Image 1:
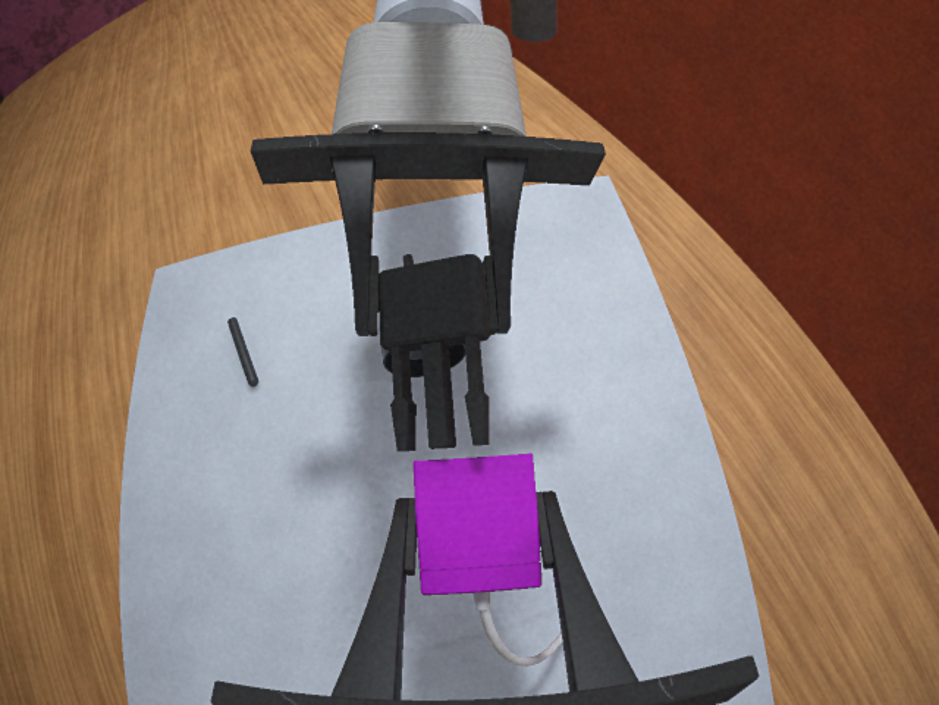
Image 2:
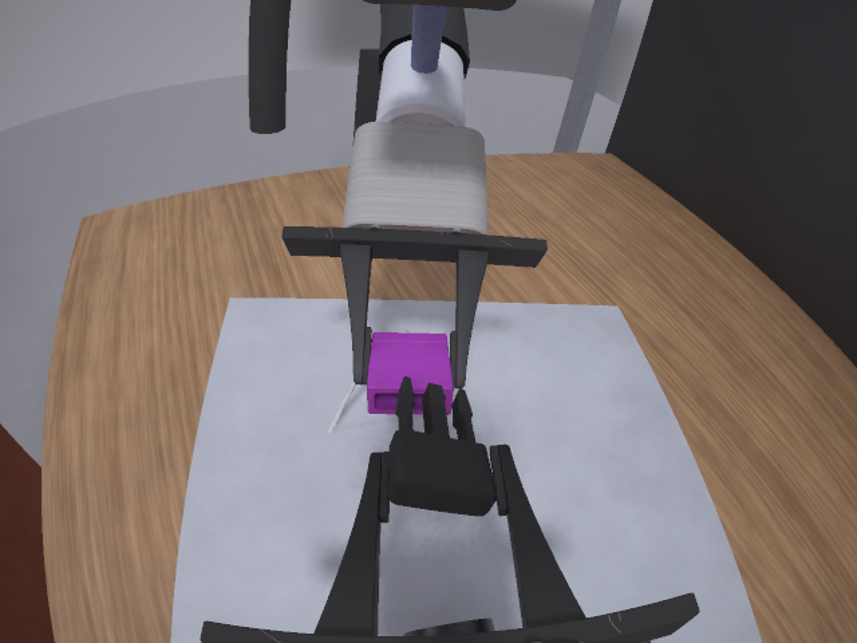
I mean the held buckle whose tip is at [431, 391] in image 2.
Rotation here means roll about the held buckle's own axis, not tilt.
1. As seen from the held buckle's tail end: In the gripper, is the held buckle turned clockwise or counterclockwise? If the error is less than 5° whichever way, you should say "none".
clockwise
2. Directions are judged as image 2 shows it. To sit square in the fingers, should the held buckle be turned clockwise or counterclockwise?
counterclockwise
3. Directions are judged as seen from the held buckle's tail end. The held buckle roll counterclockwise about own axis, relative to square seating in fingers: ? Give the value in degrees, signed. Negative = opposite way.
-22
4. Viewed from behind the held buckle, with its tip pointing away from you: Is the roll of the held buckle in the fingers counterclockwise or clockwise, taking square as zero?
clockwise
